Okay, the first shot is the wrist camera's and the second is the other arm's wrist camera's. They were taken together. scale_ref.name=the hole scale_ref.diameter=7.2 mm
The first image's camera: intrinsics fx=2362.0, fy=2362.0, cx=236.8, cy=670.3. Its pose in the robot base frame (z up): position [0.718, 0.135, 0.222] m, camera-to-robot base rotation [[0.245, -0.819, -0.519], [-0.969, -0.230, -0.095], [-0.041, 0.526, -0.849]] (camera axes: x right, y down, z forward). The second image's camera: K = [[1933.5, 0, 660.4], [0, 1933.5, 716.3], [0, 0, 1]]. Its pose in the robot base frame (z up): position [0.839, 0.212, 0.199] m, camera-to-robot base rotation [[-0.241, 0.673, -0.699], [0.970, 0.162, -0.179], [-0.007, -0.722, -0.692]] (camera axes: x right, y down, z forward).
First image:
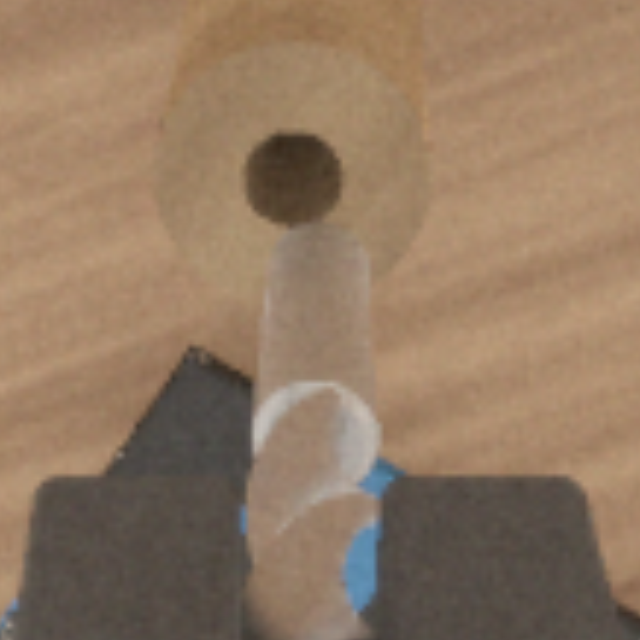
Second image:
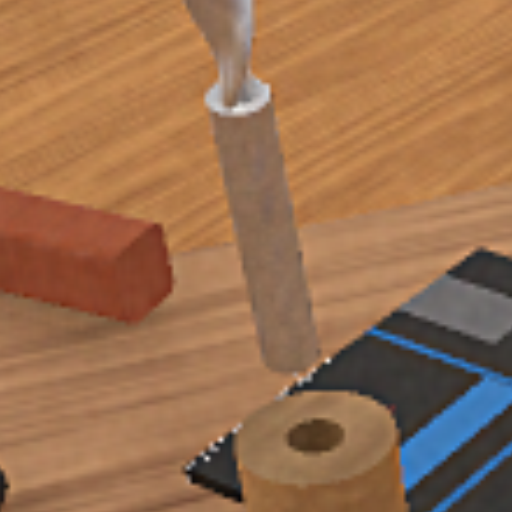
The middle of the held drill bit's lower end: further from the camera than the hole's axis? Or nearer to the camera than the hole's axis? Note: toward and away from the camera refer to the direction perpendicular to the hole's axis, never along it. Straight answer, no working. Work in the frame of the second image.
further
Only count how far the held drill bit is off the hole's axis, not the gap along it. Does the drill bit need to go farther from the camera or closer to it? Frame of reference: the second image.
Closer to the camera, by 3.3 mm.
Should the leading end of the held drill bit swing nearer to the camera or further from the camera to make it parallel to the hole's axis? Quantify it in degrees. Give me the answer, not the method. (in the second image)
7 degrees nearer
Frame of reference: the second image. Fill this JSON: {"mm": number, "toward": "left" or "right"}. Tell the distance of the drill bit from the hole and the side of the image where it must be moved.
{"mm": 1.3, "toward": "right"}
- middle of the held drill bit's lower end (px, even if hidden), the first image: (318, 268)
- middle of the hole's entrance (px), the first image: (292, 179)
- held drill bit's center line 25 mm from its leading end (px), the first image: (316, 379)
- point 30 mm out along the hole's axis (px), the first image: (282, 353)
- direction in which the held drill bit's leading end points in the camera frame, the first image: [0.04, -0.42, 0.91]
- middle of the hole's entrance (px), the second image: (315, 436)
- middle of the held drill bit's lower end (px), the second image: (292, 359)
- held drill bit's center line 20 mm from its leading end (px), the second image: (263, 221)
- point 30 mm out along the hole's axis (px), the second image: (280, 215)
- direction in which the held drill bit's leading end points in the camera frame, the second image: [0.01, 0.63, 0.78]
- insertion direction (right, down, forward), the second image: [0.01, 0.72, 0.69]
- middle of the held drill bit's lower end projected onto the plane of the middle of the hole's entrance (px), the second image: (302, 422)
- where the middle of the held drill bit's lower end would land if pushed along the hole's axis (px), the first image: (320, 219)
